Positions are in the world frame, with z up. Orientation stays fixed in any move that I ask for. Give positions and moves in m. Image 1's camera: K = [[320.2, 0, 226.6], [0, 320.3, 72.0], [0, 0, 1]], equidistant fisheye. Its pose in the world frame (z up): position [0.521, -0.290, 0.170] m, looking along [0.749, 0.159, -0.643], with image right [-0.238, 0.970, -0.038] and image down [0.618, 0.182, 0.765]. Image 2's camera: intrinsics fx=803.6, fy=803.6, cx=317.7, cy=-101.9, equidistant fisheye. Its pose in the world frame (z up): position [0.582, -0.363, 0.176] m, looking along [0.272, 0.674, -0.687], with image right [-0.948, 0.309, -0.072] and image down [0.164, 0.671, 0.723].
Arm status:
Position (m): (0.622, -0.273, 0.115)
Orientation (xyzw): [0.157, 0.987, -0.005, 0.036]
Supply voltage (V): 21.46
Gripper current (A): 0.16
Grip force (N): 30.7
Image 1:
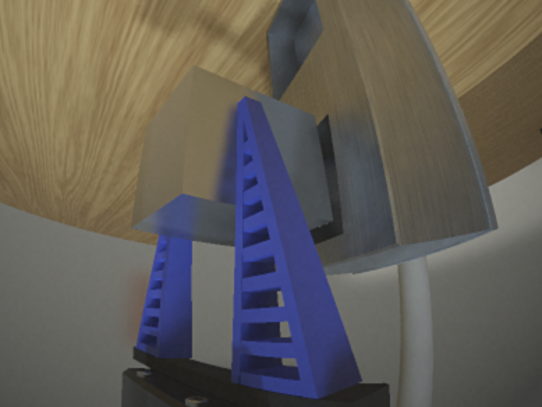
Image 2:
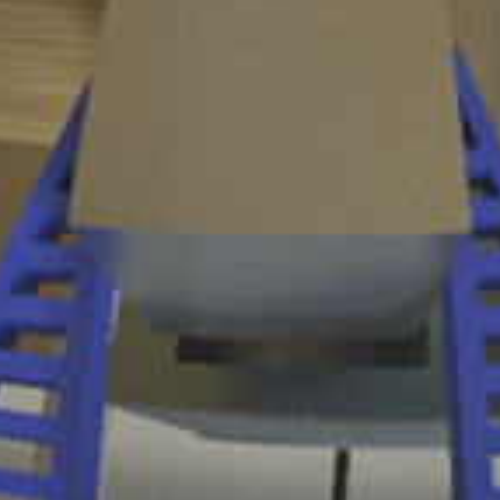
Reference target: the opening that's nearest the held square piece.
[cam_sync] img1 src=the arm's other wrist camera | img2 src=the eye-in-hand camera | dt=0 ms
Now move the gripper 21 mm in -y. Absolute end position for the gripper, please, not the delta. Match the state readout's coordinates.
(0.622, -0.294, 0.115)
